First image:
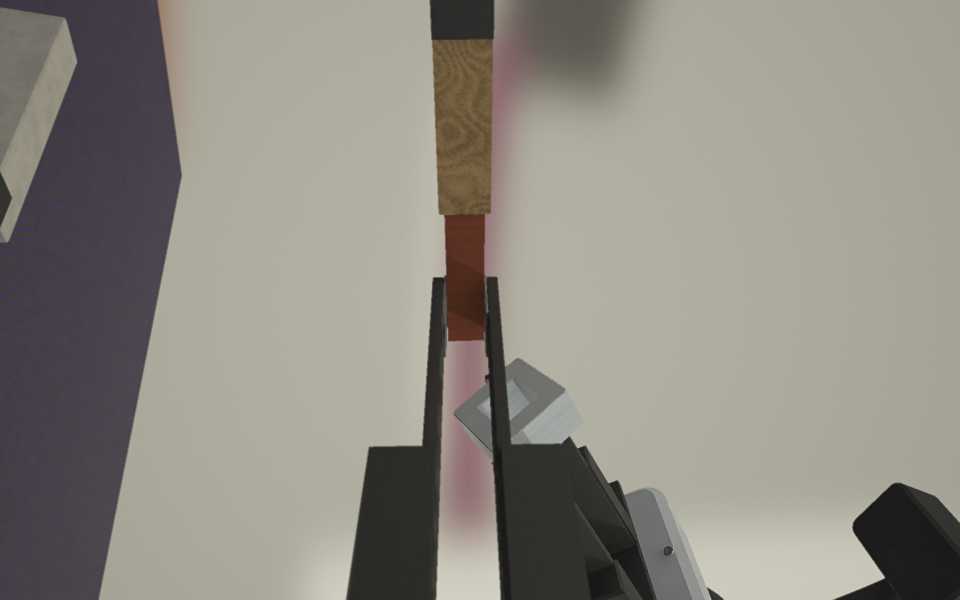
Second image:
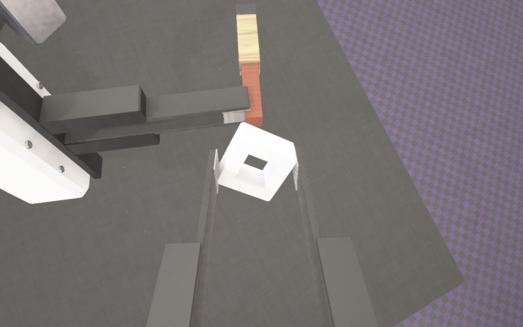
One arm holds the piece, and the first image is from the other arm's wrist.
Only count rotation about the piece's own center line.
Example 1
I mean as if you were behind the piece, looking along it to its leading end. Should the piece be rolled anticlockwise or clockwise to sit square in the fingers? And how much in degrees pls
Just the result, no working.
Anticlockwise, 28 deg
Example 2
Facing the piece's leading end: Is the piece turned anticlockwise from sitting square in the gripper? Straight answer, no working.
Yes
